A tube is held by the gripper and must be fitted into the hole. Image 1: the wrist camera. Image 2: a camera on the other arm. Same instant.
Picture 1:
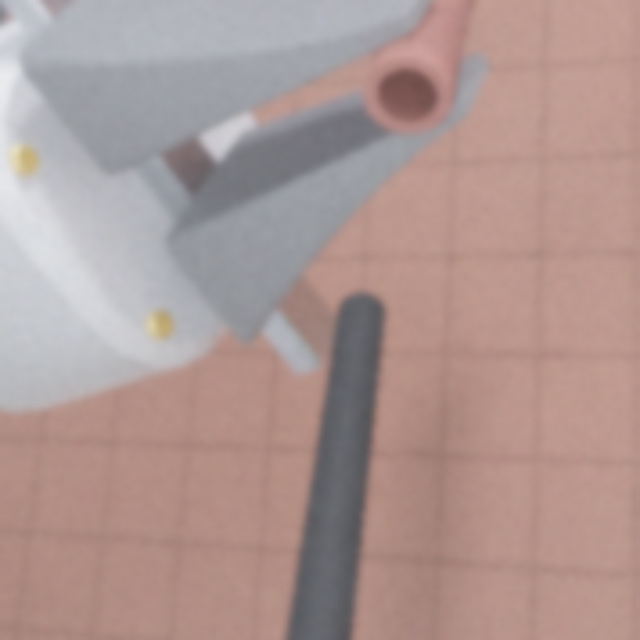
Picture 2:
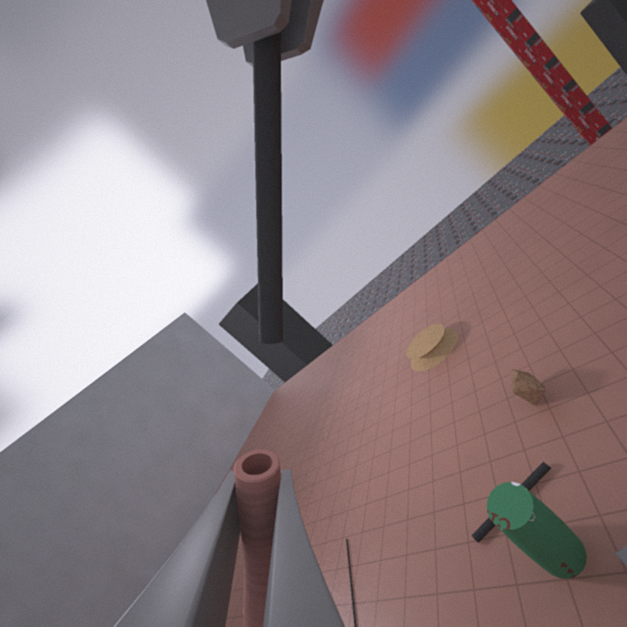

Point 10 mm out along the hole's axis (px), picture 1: (397, 130)
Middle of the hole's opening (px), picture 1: (407, 95)
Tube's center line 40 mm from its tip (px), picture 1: (325, 585)
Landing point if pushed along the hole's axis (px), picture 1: (404, 147)
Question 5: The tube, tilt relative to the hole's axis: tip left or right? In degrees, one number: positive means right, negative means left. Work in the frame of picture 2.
-3
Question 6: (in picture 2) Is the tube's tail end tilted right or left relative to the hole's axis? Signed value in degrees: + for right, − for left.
3
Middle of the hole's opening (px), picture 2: (257, 463)
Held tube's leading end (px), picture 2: (271, 340)
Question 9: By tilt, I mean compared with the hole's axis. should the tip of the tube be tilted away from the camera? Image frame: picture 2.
yes
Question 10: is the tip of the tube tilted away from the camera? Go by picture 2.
no
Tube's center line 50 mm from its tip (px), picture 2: (267, 104)
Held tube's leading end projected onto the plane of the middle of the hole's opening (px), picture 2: (279, 476)
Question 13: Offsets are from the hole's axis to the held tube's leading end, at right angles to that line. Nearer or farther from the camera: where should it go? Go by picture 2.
farther
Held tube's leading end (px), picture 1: (362, 311)
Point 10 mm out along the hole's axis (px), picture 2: (254, 432)
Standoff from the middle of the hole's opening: 38.4 mm
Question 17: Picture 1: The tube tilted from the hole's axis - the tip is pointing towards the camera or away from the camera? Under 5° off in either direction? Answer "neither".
neither
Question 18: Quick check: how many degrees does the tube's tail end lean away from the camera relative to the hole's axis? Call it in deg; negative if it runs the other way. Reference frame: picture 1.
-1
